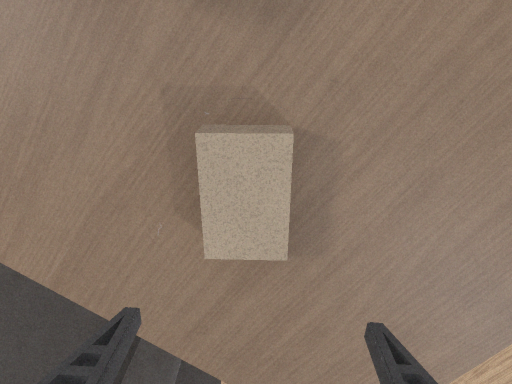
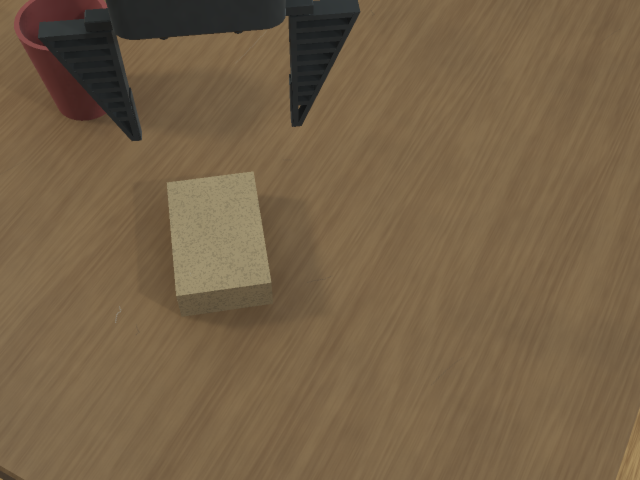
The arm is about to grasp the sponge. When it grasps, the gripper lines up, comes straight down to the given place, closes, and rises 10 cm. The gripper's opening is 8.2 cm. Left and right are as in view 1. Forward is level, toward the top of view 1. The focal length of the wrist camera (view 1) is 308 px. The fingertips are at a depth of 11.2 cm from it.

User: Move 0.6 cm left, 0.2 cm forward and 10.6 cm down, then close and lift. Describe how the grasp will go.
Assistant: It's held firmly, and lifts cleanly.

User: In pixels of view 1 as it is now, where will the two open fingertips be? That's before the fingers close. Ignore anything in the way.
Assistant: (190, 193) and (310, 200)

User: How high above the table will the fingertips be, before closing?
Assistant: 1.6 cm

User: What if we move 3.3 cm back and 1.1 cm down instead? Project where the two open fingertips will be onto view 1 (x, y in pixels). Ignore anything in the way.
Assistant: (161, 352) and (347, 364)
